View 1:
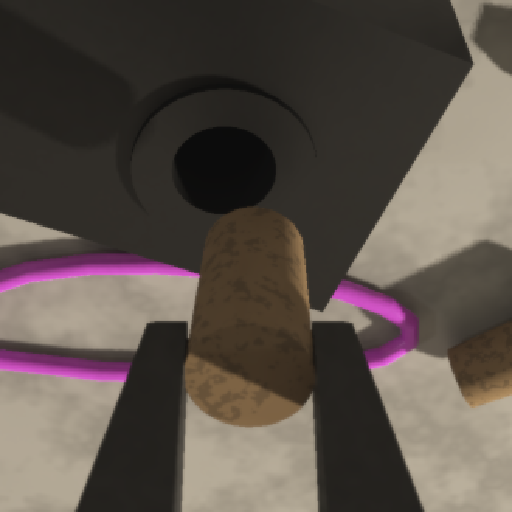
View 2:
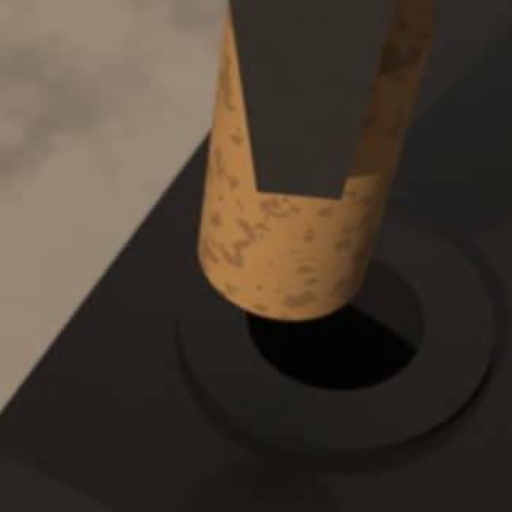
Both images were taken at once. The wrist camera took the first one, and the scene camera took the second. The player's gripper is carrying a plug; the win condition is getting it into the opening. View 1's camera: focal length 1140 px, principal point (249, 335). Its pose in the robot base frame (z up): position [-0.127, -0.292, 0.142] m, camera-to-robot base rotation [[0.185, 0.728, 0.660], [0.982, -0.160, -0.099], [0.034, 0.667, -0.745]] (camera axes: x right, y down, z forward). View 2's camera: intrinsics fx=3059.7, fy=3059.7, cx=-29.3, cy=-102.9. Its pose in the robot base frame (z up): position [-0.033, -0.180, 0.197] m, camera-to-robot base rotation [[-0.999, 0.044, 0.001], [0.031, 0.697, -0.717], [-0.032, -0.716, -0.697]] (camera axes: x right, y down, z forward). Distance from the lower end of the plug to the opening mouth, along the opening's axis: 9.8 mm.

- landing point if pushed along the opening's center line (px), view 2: (276, 349)
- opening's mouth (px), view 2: (335, 318)
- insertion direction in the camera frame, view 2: [0.03, 0.72, 0.70]
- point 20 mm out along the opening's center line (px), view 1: (227, 284)
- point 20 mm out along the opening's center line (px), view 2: (351, 118)
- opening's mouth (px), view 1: (224, 171)
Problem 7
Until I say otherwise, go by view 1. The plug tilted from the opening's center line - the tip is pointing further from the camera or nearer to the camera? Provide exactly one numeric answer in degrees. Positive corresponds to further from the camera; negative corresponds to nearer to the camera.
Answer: 5
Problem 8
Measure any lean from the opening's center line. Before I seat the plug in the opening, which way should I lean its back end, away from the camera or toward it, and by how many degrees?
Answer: Away from the camera, by 5 degrees.
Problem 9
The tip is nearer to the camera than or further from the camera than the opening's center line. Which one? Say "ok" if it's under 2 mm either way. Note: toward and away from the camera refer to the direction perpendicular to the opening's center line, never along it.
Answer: further
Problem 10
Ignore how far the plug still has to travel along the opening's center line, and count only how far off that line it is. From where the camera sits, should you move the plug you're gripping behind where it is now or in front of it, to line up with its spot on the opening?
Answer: In front
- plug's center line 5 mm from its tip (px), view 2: (292, 201)
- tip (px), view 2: (282, 255)
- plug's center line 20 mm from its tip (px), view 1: (249, 363)
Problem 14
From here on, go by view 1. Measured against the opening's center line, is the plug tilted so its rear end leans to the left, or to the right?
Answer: left
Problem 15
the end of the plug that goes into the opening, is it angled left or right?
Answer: right
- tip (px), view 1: (254, 249)
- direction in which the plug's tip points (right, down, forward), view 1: [0.02, -0.60, 0.80]
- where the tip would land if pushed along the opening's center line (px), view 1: (250, 197)
